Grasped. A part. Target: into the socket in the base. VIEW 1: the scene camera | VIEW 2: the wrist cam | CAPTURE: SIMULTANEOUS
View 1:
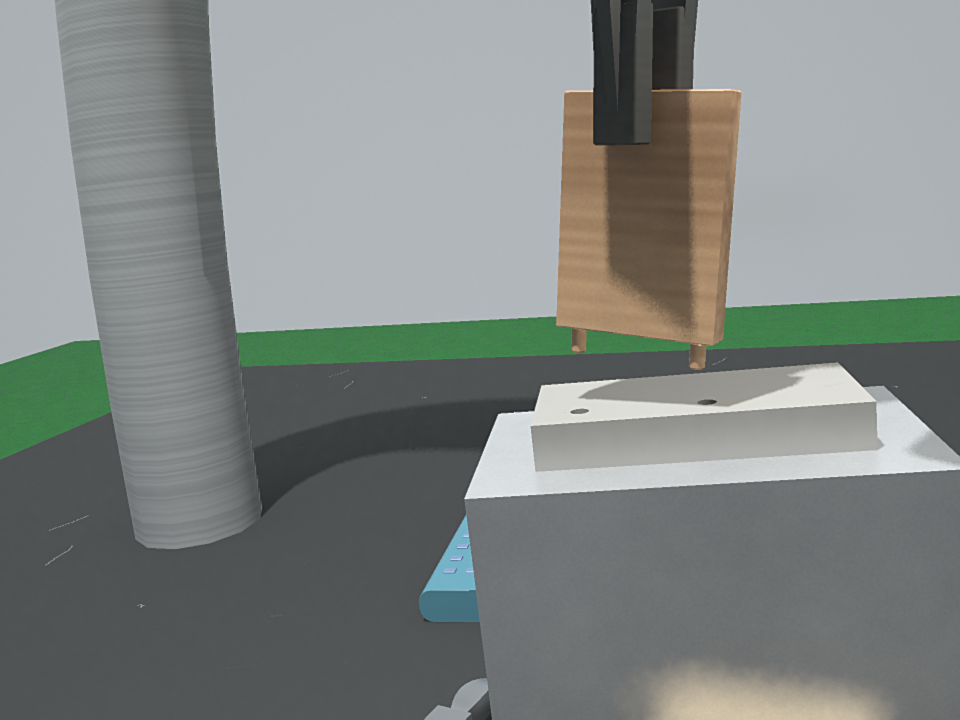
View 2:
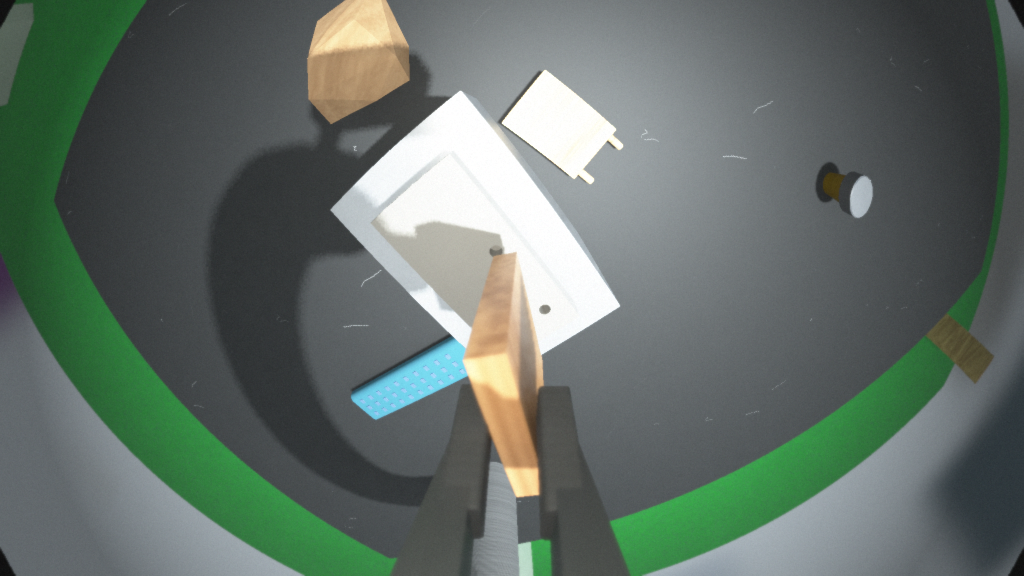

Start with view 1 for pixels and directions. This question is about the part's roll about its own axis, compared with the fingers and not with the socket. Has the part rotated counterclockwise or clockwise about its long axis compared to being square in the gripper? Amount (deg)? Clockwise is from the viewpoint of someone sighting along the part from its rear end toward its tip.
14° counterclockwise
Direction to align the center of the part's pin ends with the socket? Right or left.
Right
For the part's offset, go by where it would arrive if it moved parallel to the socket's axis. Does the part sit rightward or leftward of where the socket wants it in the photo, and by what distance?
Leftward, 0.9 mm
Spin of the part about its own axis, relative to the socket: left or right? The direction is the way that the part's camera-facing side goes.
Left
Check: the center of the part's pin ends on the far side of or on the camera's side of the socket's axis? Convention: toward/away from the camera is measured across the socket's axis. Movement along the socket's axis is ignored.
Far side
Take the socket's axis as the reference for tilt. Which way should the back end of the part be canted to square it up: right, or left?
It should be canted left.
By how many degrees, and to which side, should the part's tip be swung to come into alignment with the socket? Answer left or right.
8 degrees, right
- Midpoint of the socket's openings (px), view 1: (642, 406)
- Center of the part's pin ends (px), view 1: (635, 360)
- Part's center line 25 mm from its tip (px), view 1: (640, 266)
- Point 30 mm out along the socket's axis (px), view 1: (633, 295)
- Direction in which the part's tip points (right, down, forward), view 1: [-0.02, 0.97, 0.22]
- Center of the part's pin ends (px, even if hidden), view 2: (520, 302)
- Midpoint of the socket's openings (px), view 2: (521, 281)
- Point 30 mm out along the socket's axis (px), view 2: (527, 324)
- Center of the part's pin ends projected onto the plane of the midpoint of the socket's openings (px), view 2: (518, 286)
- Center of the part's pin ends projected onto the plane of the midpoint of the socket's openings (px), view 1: (639, 404)
